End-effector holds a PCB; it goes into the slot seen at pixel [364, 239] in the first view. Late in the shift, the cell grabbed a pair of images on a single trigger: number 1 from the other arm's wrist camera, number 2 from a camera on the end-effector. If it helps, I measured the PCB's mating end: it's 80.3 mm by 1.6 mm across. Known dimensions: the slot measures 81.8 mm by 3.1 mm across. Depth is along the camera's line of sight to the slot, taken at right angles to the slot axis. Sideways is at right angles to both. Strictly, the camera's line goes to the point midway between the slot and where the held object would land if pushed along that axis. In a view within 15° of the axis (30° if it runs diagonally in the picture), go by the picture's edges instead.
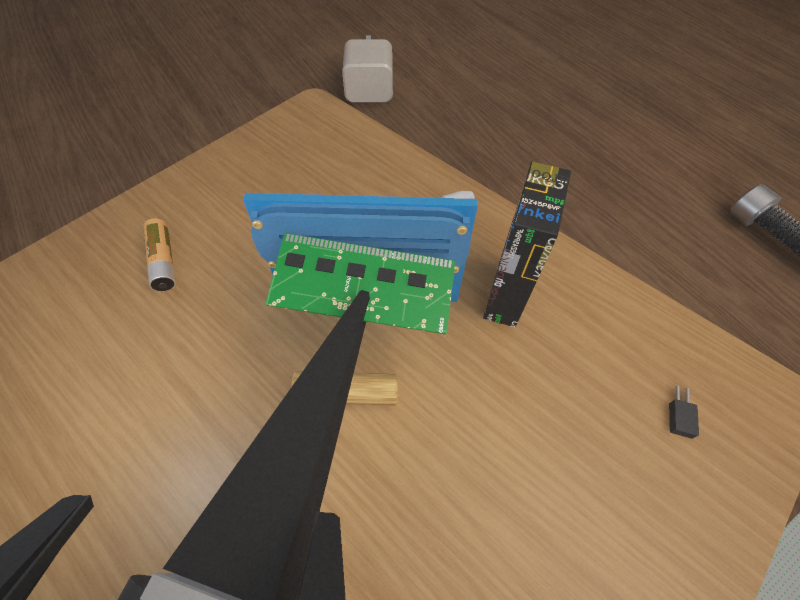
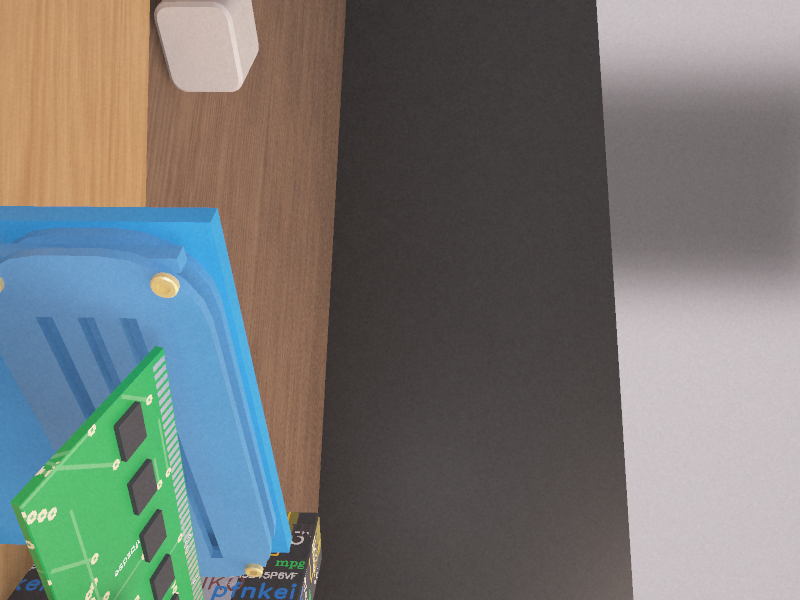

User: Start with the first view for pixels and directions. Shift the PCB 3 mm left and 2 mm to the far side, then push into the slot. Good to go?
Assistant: Not yet. Swing the PCB's tail end 5 deg right and 13 deg to the near side, pivoting on its leading end. Turn it 4 deg counterclockwise, as seen from its tail end. Then make that move, and push it straight in.
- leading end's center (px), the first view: (370, 247)
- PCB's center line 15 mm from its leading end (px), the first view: (364, 276)
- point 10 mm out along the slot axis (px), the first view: (363, 255)
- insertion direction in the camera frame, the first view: [0.03, -0.84, 0.54]
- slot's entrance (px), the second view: (180, 460)
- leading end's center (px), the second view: (184, 495)
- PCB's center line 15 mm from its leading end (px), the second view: (144, 555)
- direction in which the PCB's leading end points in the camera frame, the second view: [0.25, -0.53, 0.81]
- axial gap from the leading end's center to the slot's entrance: 7 mm
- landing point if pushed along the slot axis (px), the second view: (193, 469)
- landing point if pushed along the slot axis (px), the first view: (371, 236)
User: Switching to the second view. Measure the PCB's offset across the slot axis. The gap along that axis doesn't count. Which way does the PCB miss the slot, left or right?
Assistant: right
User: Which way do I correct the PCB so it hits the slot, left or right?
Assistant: left
